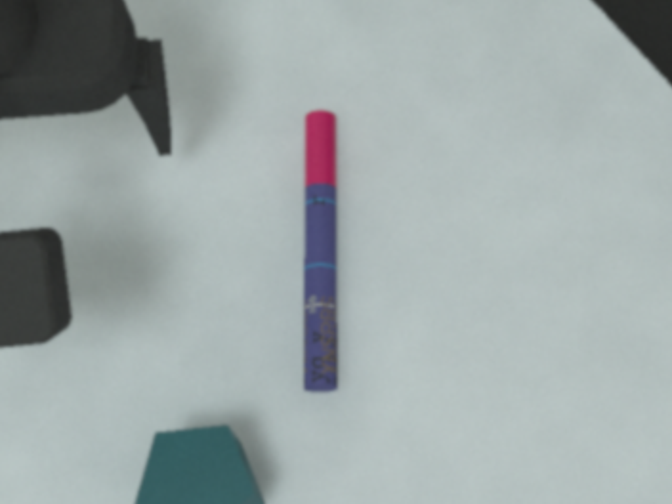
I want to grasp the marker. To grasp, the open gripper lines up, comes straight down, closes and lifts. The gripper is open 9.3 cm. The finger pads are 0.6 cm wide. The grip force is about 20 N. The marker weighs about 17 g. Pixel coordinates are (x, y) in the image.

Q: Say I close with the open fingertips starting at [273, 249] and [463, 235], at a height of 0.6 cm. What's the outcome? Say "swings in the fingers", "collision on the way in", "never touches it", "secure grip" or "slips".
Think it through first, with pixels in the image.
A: Way in: clear.
The fingers overlap it by 1.0 cm from their tips.
Width at the pads: 1.5 cm
Once gripped, the pads press on it head-on.
Weight: about 17 g
Center of mass: [320, 245], 0.0 cm horizontally from the middle of where it's gripped
The pads can hold that.
Answer: secure grip
